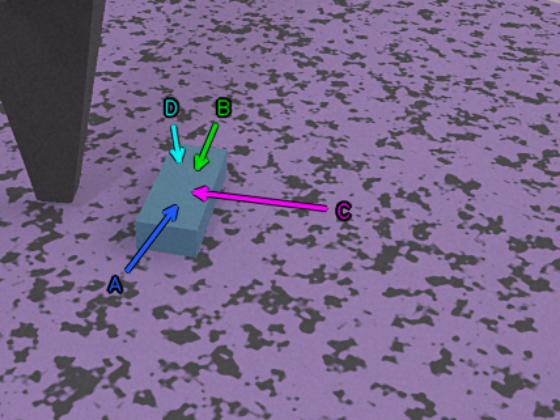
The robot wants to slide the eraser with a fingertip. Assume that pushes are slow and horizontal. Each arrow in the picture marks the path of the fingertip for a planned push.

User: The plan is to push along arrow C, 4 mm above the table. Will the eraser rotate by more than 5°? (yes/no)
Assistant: yes
